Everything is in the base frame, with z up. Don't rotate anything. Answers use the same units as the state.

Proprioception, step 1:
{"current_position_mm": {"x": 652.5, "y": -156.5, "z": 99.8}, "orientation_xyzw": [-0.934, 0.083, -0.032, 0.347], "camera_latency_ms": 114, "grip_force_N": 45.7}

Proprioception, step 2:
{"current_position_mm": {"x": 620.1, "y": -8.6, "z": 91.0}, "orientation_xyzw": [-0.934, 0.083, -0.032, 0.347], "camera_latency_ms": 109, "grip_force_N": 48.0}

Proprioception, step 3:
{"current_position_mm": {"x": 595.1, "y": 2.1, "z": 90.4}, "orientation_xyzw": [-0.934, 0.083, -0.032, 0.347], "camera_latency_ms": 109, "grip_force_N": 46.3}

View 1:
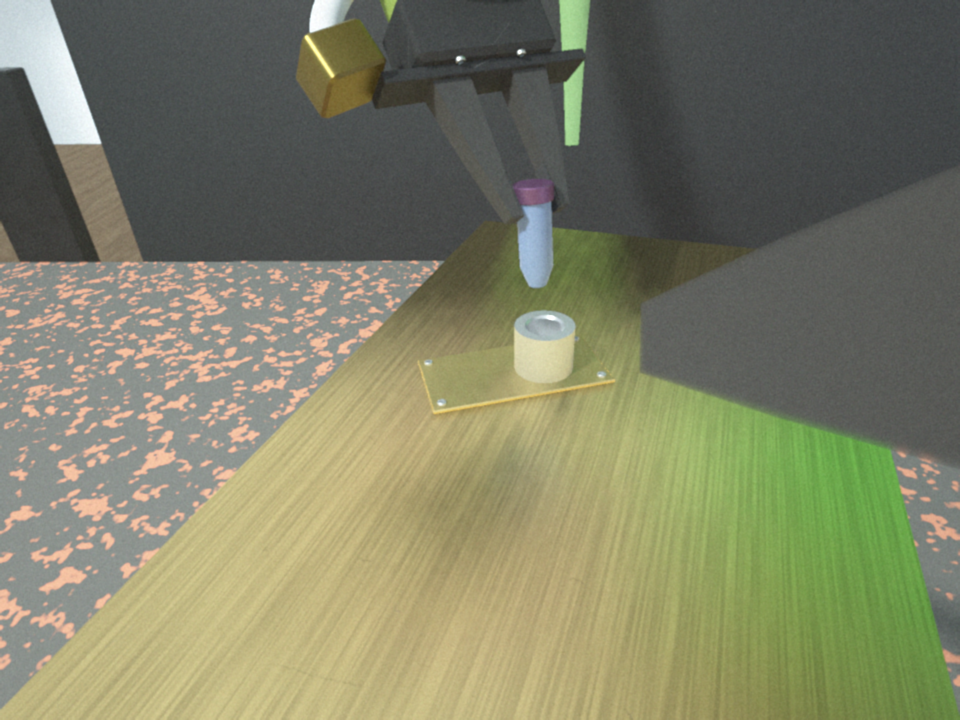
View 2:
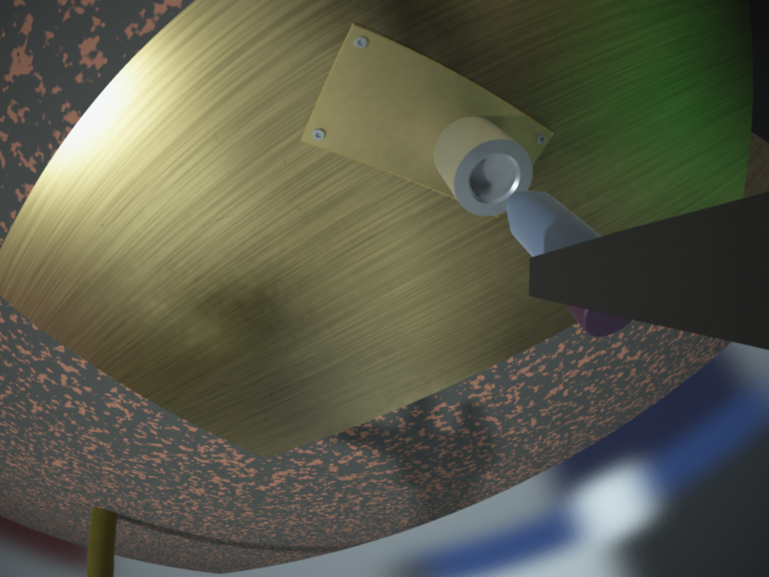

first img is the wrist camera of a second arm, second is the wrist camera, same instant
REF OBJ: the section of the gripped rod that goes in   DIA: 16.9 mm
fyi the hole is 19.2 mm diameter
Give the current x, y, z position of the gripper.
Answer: {"x": 595.1, "y": 2.1, "z": 90.4}

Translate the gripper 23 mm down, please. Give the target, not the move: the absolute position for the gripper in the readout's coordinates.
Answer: {"x": 595.1, "y": 2.1, "z": 67.4}

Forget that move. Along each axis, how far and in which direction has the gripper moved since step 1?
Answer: {"x": -57.4, "y": 158.6, "z": -9.4}
